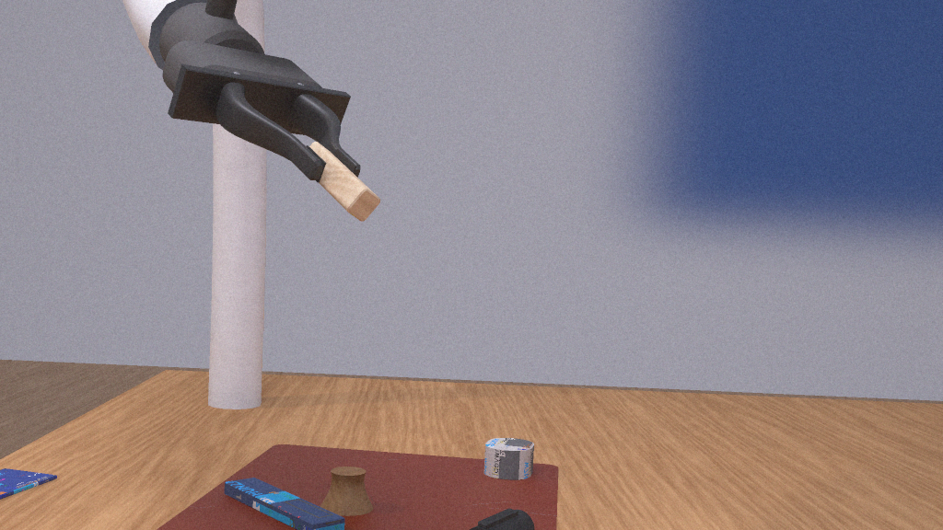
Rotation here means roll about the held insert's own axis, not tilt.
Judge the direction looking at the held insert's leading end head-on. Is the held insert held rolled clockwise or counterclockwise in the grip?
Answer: Clockwise
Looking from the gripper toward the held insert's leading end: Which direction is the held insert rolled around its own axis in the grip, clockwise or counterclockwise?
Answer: Counterclockwise
